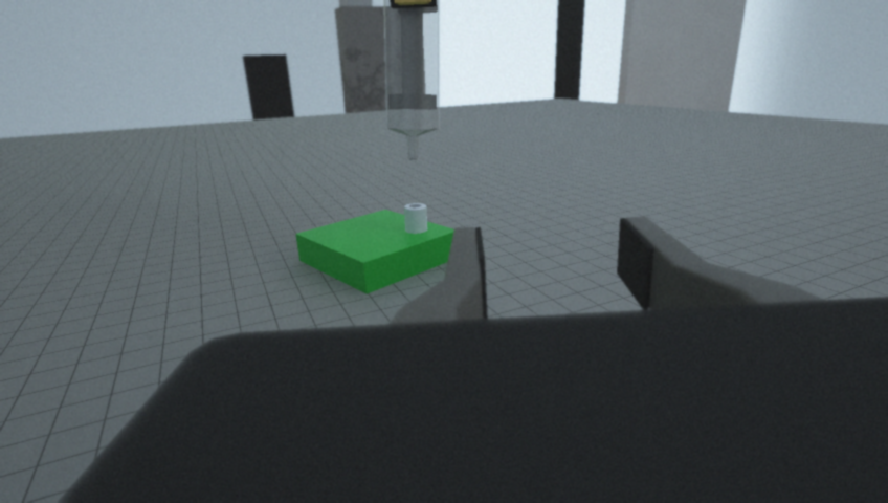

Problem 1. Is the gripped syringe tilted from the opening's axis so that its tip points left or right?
Left
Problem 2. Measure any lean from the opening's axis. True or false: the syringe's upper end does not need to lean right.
true
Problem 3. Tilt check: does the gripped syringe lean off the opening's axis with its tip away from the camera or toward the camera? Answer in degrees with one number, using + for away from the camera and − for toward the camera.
-5
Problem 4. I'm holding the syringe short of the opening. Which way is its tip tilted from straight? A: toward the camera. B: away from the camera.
A
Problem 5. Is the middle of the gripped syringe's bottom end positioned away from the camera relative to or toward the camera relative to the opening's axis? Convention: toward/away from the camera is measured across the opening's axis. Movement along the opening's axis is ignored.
Away
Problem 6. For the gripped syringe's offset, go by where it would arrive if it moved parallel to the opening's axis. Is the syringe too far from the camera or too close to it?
Too far from the camera, by 4.9 mm.
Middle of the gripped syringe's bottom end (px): [413, 159]
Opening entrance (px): [415, 206]
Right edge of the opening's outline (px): [421, 205]
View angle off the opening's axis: 74°
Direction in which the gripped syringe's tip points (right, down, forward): [-0.01, 0.97, 0.26]
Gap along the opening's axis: 20.9 mm
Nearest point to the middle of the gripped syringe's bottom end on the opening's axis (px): [412, 161]
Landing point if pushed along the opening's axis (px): [415, 203]
